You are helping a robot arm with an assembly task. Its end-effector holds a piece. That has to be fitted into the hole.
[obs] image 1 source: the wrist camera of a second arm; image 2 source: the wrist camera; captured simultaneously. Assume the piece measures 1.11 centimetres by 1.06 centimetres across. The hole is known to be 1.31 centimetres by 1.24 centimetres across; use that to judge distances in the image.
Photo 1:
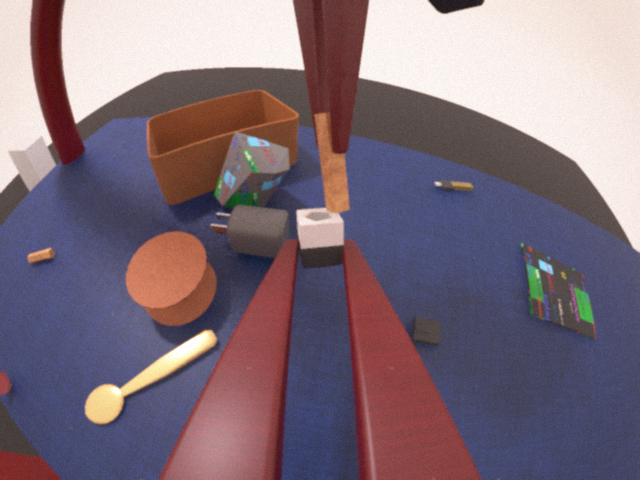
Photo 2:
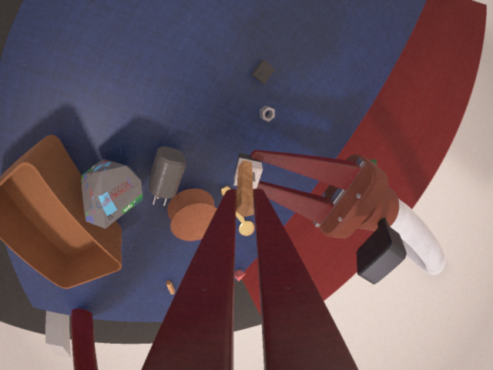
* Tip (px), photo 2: (245, 166)
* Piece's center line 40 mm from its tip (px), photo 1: (329, 125)
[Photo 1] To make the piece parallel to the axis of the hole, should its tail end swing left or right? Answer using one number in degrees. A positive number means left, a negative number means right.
-6
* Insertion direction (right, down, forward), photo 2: [-0.02, -0.57, 0.82]
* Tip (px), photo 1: (338, 208)
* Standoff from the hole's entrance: 0.9 mm
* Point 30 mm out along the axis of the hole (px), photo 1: (316, 150)
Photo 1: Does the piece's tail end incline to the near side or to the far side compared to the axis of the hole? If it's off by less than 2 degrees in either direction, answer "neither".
neither
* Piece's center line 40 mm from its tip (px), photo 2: (245, 204)
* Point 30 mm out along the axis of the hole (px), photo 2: (249, 201)
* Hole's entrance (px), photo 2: (248, 177)
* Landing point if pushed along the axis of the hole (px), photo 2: (245, 165)
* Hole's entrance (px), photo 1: (318, 215)
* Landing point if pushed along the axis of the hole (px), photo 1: (338, 210)
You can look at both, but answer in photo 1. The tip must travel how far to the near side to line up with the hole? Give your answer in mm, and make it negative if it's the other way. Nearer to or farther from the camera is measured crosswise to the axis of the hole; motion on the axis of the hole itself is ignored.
6.0
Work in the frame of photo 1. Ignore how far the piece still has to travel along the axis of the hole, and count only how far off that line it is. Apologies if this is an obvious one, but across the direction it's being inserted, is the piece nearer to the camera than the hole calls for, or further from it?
further
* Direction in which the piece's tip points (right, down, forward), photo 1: [0.12, 0.87, 0.48]
